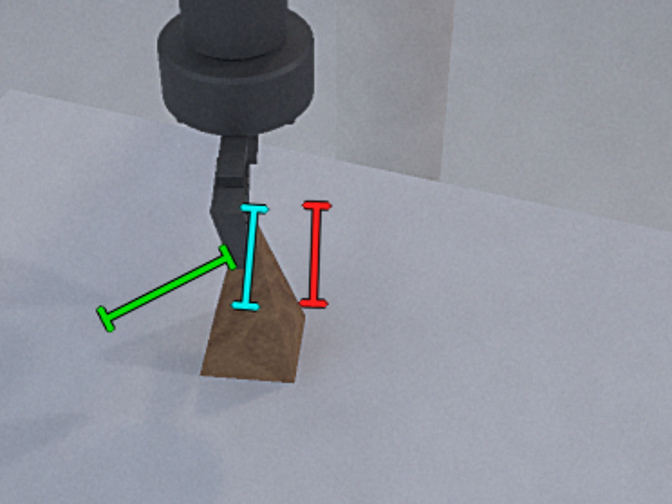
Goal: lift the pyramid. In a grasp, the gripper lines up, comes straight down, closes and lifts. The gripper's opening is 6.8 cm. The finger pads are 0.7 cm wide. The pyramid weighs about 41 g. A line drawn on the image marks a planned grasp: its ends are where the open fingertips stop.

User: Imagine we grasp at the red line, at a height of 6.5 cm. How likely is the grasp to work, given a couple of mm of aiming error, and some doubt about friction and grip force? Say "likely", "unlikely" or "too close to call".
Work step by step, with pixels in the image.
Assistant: Open fingertips: (313, 303) and (316, 205)
Way in: clear.
Between the pads: nothing. They close 2.0 cm to the side of it.
Answer: unlikely
